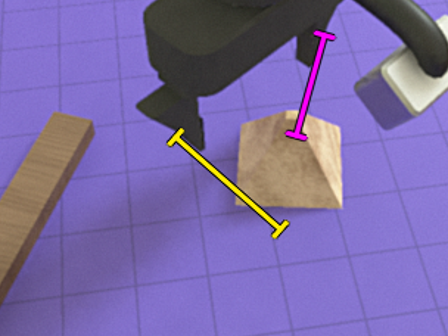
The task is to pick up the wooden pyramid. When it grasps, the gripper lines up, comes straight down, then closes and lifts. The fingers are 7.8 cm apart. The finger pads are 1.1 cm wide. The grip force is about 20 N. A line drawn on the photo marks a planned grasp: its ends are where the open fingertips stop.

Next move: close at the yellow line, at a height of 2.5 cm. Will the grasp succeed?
No.
